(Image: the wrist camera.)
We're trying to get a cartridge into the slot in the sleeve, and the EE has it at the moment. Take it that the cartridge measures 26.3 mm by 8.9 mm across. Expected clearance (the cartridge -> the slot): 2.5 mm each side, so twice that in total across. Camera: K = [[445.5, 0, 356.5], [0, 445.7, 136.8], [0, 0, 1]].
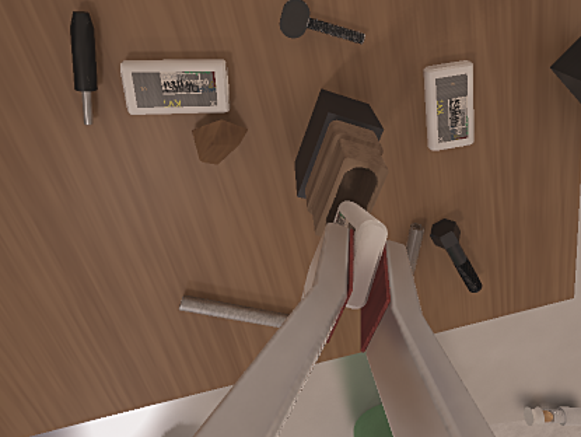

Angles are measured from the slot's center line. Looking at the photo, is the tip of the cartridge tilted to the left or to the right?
To the left.
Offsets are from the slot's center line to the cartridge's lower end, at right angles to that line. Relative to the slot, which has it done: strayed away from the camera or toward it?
away
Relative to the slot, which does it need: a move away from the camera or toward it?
toward
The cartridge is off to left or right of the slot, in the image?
Left
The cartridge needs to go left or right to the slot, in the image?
Right
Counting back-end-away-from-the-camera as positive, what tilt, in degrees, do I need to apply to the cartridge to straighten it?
22 degrees
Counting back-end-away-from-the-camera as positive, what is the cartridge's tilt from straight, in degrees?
-22 degrees
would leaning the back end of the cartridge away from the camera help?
yes
